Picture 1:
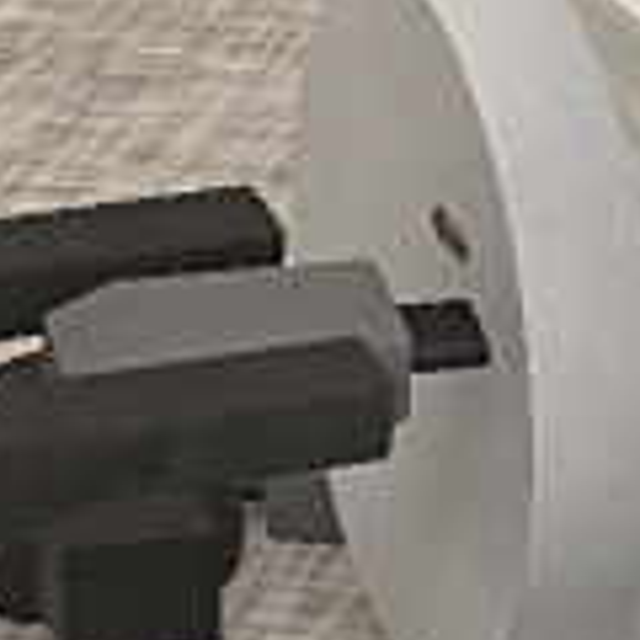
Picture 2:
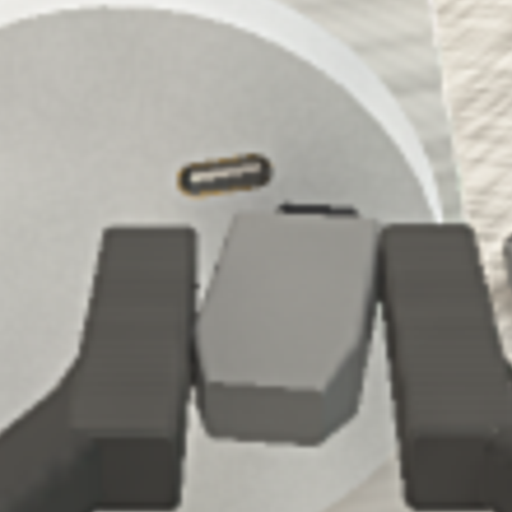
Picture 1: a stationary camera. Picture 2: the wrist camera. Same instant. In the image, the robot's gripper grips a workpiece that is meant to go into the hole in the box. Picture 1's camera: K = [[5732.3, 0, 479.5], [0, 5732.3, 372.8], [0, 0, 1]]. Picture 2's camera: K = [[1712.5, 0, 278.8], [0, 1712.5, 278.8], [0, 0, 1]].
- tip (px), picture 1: [478, 332]
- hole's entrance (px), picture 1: [451, 235]
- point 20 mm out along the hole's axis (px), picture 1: [213, 264]
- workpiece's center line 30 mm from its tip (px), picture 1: [106, 367]
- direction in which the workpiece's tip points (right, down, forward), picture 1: [0.97, -0.09, 0.22]
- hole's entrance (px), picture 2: [224, 176]
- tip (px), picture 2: [317, 215]
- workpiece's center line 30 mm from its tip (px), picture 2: [271, 385]
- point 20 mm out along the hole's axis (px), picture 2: [206, 274]
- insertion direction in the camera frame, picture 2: [0.05, -0.47, 0.88]
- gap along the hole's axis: 0.5 mm
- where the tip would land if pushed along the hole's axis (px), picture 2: [317, 213]
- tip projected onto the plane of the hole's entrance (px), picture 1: [484, 331]

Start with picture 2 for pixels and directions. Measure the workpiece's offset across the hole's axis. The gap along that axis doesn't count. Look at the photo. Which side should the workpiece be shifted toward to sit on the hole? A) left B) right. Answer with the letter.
A

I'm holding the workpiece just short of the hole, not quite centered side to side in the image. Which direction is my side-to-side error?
Rightward.

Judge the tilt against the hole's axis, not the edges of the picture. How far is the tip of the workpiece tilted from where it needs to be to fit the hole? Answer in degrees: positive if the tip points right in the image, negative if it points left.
+5.3°

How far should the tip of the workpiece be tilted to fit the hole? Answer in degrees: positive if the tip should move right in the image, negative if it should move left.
-5.3°

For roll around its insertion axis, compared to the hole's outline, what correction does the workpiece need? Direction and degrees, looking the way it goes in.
Counterclockwise 10.9°

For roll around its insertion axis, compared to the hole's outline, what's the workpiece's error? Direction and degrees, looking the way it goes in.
Clockwise 10.9°

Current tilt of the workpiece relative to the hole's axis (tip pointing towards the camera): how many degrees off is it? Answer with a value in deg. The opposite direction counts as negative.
2.0

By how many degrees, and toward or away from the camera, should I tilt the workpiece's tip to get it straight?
2.0 degrees, away from the camera.

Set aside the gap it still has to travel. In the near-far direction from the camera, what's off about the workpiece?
It's too far from the camera.

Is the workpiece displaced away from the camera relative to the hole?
Yes
